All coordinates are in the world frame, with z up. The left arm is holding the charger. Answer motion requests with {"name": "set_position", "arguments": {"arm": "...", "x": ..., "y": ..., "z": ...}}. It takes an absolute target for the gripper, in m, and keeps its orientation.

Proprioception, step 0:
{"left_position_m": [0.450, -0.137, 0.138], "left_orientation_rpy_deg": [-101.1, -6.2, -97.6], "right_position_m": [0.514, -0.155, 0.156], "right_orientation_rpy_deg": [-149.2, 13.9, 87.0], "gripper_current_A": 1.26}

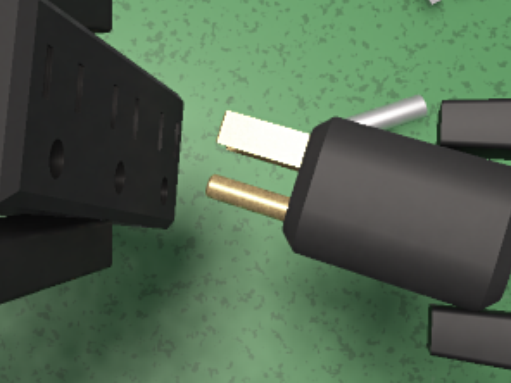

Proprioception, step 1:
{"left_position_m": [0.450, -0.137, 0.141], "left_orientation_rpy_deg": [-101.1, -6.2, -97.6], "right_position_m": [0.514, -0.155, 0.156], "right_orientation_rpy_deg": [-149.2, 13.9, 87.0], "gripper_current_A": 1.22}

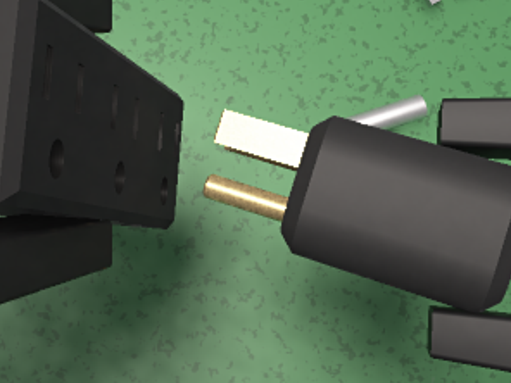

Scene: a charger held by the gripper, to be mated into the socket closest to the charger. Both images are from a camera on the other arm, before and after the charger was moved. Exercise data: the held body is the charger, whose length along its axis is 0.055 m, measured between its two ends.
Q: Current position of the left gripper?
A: [0.450, -0.137, 0.141]
